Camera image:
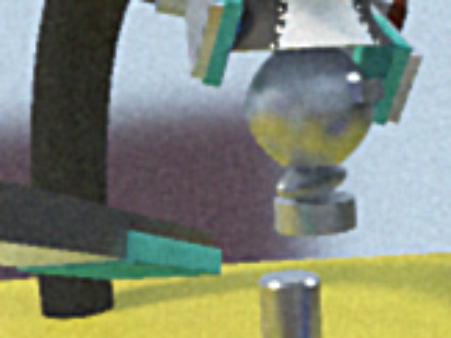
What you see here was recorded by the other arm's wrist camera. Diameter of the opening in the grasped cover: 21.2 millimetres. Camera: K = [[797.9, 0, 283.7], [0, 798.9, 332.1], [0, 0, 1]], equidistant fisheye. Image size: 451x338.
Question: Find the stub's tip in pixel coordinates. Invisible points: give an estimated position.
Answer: [289, 276]

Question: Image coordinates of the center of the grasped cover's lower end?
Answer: [316, 227]

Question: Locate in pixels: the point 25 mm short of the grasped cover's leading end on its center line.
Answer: [312, 143]

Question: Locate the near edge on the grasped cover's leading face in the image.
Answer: [317, 236]

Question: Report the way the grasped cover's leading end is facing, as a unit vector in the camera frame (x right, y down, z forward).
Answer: [0.06, 0.94, 0.33]

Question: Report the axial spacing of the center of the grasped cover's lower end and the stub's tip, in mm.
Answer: 16.5 mm

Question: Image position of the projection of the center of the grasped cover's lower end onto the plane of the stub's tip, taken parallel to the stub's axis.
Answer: [318, 281]

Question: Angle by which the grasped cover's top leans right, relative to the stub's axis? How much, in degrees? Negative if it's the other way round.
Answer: -1

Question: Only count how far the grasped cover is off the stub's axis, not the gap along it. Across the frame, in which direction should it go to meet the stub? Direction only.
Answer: left

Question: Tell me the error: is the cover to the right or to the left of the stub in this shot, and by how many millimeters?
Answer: To the right, 8.9 millimeters

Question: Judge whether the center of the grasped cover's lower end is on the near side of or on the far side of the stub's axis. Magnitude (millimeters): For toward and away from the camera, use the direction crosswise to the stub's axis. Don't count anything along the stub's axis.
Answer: Unclear from this view: probably between 15.0 mm to the near side and 2.0 mm to the far side. I'd look again from closer, or from another side.
